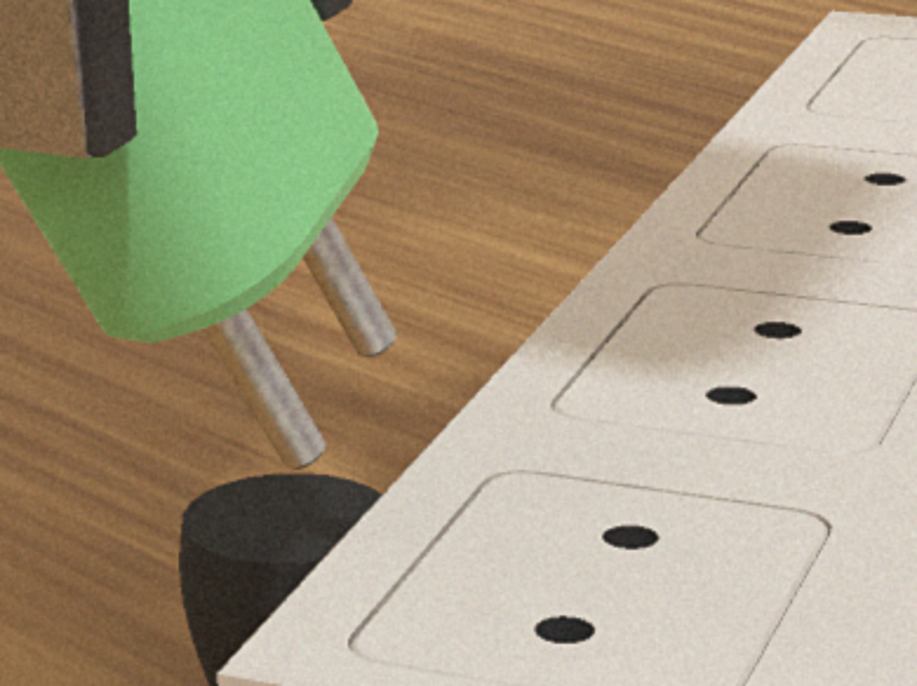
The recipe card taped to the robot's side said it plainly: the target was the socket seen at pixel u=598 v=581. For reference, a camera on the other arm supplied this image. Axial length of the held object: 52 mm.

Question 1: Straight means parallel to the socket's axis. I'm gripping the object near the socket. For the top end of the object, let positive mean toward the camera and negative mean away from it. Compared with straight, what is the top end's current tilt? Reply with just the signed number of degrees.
3
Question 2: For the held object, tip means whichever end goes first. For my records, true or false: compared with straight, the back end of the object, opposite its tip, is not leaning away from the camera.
True
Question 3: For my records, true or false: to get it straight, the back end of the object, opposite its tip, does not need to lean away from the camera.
False
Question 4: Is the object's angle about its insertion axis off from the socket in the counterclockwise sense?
No.
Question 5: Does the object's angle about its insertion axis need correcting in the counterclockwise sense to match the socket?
Yes.
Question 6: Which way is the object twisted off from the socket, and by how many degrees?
Clockwise, 2°
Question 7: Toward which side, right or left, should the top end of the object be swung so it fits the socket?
right
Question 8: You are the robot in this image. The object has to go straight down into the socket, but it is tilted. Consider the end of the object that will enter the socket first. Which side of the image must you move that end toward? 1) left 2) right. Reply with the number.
1
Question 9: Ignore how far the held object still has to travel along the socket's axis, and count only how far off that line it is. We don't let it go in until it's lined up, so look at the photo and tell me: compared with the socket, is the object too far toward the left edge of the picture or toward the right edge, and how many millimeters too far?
Toward the left edge, 22.9 mm
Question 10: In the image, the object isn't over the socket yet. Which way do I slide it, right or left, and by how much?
Right, 22.9 mm
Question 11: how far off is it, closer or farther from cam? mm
farther, 28.7 mm
